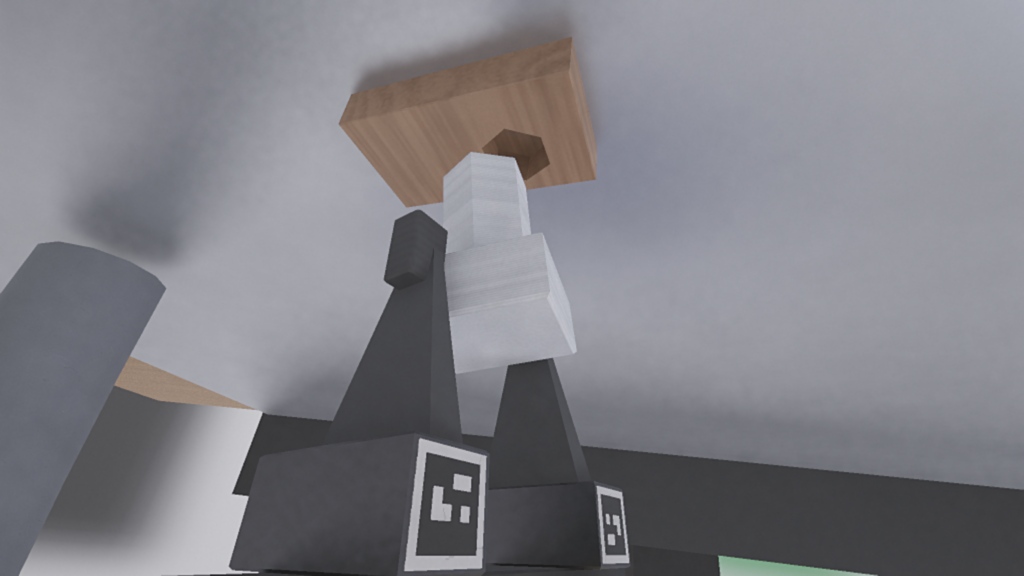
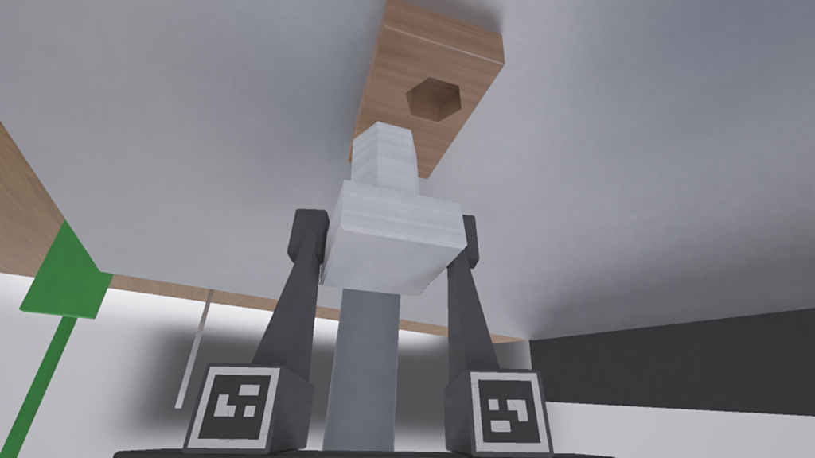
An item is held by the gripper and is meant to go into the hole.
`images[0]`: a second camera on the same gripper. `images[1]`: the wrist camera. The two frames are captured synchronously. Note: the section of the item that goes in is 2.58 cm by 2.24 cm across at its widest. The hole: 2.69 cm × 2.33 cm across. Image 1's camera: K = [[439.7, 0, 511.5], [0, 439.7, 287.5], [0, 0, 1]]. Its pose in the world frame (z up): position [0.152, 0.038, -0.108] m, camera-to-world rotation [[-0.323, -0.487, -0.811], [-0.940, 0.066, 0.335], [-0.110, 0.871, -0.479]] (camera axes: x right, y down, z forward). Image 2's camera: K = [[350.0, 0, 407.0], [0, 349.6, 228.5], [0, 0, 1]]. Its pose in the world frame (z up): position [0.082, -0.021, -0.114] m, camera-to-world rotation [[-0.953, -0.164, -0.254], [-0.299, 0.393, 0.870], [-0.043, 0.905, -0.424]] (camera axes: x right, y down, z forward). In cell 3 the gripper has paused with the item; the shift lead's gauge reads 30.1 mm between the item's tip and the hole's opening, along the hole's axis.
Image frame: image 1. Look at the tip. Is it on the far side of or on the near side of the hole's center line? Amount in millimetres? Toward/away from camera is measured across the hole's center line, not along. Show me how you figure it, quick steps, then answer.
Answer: Image 1: tip at (485, 179), hole at (516, 156)
Image 2: tip at (385, 145), hole at (434, 101)
Let g be the gap along the axis, d the offset away from image 1's camera, and s the offset to the right in image 1
s ≈ -9.1 mm
In image 1 it looks 8.3 mm out along the axis: 0.7 g + 0.71 d + 0.03 s = 8.3
In image 2 it looks -18.8 mm across the axis (right is positive): 0.68 d + 0.74 s = -18.8
Solving: g = 30.2 mm, d = -17.7 mm
So: near side, 17.7 mm

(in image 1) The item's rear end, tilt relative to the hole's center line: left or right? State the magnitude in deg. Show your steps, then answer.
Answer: Tip at (485, 179)
50 mm back along its center line: (493, 324)
If it were straight, that would be at (458, 325)
The difference has a component of 34.4 px right
At about 3.92 px/mm, that's 34.4 / 3.92 = 8.8 mm
Its rear end leans asin(8.8 / 50) = 10° that way, so its tip points left
So: right, 10°

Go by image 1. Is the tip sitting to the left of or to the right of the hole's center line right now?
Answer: left

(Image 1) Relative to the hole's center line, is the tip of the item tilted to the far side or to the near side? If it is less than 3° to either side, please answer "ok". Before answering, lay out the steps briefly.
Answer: If it were straight, the item would be seen about 48° from end-on
It's seen about 46° from end-on
Its rear end leans 48 - 46 = 2° to the near side, so its tip points to the far side
So: ok

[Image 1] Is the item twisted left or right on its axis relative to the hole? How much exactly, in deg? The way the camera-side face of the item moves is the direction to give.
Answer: right, 3°

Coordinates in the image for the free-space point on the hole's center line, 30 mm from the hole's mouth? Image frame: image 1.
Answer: (507, 218)

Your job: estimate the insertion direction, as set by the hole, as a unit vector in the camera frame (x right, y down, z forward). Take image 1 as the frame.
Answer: [0.11, -0.87, 0.48]

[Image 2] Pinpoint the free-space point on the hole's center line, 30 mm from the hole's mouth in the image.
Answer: (433, 156)

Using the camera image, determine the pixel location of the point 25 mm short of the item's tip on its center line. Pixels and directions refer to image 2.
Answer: (386, 194)

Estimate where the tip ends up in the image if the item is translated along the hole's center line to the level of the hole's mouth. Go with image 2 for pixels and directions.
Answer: (390, 89)

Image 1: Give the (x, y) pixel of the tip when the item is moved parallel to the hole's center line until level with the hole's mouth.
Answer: (497, 113)

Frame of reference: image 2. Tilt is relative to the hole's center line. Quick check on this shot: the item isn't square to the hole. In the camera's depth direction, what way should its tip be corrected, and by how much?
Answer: Toward the camera, 9°
